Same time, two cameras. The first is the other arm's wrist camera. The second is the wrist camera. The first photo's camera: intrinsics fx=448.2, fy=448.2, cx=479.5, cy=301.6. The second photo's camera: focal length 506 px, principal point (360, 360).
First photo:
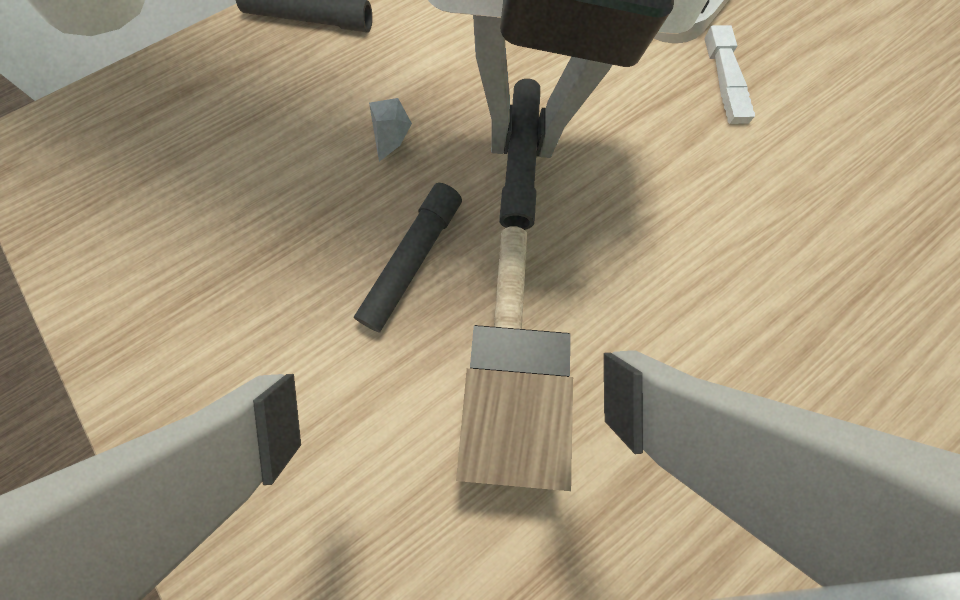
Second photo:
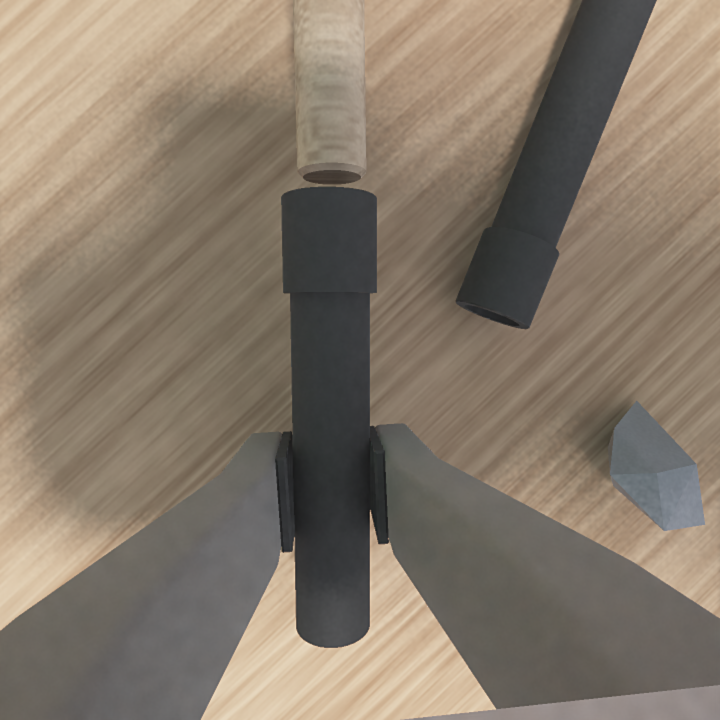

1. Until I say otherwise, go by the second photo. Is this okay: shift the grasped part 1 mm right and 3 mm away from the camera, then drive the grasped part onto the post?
Yes. It's already straight, so go ahead.

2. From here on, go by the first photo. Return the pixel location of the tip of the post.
(514, 231)

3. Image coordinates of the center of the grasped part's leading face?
(516, 222)

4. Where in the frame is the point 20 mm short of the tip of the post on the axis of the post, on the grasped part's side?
(516, 200)

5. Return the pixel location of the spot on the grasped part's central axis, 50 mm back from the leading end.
(522, 147)

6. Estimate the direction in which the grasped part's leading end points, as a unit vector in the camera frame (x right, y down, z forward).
[-0.10, 0.94, -0.32]

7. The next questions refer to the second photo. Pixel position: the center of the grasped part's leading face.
(329, 197)

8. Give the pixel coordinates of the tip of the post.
(332, 177)

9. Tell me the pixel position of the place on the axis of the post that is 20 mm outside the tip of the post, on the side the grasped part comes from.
(333, 273)

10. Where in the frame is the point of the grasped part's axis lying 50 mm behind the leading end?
(331, 433)

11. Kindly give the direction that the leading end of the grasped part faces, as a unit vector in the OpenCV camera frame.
[0.00, -0.99, -0.11]

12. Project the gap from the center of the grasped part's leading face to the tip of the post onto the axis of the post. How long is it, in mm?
5 mm

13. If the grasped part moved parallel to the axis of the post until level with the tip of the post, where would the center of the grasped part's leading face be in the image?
(328, 174)

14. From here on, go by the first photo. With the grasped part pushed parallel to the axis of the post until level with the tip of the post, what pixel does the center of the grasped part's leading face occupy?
(516, 229)

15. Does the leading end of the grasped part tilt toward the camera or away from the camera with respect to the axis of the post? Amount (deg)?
toward, 0.3°

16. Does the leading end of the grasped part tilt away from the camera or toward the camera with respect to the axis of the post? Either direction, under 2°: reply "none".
none
